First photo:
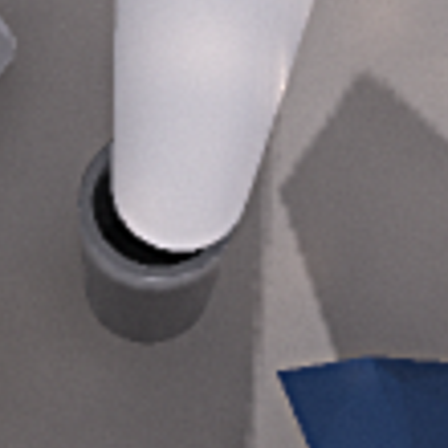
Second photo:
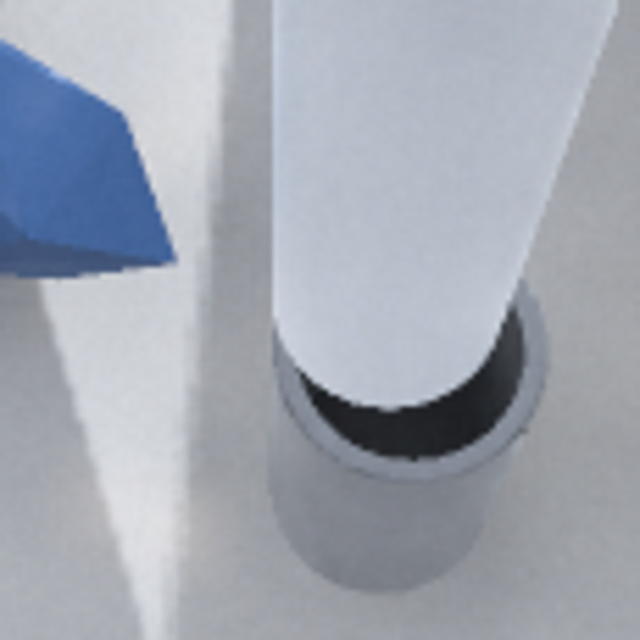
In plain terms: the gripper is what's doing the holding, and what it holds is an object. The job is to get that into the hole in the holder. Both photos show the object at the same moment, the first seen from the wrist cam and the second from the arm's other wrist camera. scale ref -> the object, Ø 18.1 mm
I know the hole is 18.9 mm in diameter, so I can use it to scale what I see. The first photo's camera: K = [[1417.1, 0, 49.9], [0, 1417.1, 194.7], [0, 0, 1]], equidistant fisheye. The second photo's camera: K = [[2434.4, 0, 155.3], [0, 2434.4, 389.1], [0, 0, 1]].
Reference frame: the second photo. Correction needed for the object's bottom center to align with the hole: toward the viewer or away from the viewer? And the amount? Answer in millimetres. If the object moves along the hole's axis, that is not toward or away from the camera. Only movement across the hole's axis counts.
toward, 0.5 mm
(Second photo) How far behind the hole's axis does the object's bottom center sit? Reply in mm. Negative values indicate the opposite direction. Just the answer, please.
0.5
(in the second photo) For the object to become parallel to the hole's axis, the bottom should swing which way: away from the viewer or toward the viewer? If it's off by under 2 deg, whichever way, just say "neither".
neither
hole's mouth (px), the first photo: [158, 202]
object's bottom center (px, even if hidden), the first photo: [179, 189]
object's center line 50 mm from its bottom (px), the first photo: [204, 45]
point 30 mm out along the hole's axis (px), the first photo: [166, 136]
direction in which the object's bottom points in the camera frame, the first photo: [0.04, 0.29, 0.96]
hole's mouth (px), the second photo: [410, 349]
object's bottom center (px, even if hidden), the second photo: [386, 301]
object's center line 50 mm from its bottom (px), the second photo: [427, 74]
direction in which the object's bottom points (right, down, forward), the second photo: [0.04, 0.23, 0.97]
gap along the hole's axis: 10.4 mm
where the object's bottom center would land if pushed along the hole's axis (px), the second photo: [380, 337]
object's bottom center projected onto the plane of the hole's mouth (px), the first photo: [175, 209]
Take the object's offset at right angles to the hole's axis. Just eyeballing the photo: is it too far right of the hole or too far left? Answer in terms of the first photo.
It's too far right.
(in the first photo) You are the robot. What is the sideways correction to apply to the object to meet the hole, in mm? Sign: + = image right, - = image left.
-2.6 mm
